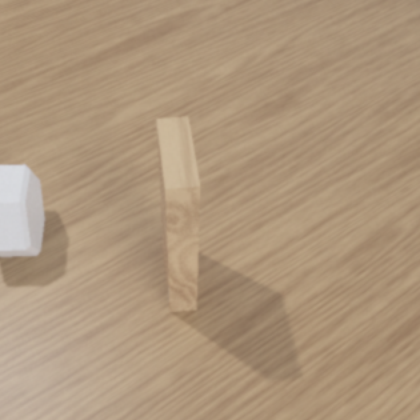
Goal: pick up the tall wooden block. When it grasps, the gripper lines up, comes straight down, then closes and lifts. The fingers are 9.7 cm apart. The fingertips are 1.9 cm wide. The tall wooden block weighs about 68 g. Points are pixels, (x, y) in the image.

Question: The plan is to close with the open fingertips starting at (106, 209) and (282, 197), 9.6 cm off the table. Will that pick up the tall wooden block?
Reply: Yes
